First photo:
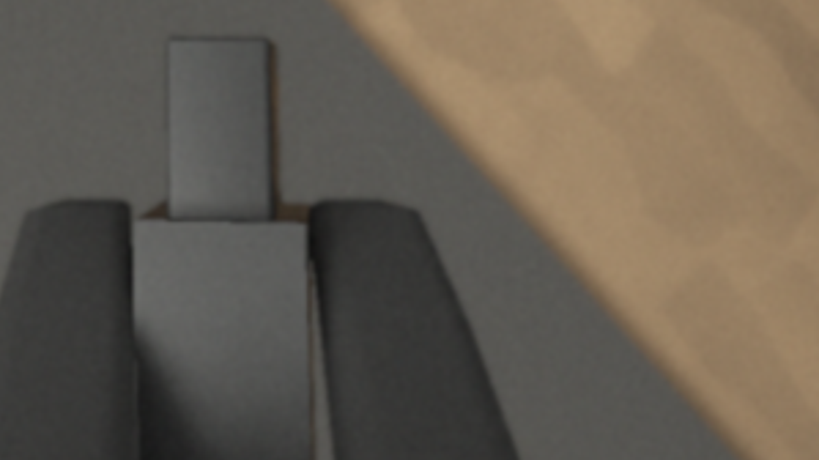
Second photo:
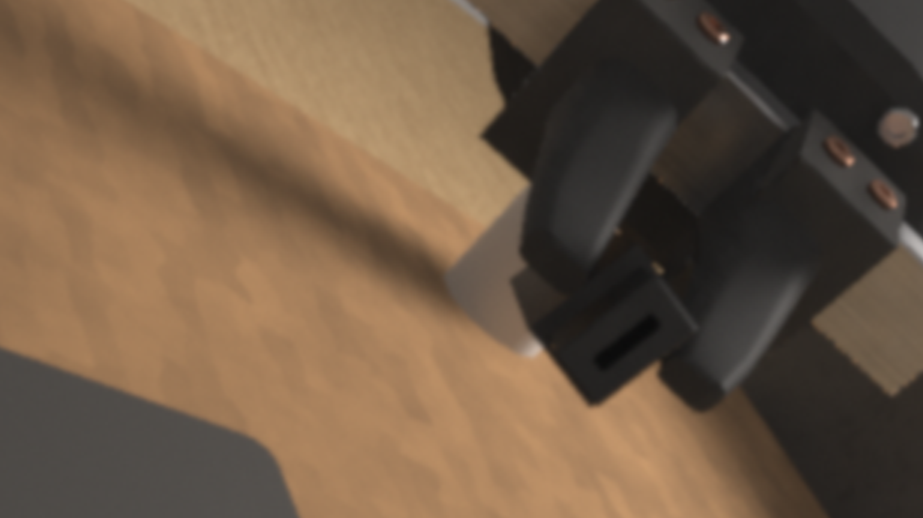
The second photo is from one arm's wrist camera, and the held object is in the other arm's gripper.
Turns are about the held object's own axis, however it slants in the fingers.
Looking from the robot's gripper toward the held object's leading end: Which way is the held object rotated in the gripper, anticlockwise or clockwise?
anticlockwise

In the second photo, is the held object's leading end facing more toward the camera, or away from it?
toward

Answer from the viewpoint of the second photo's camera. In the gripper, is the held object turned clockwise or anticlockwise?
clockwise

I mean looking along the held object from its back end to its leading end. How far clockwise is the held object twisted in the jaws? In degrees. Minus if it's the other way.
-11

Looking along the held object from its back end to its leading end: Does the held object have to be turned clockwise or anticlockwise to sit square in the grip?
clockwise
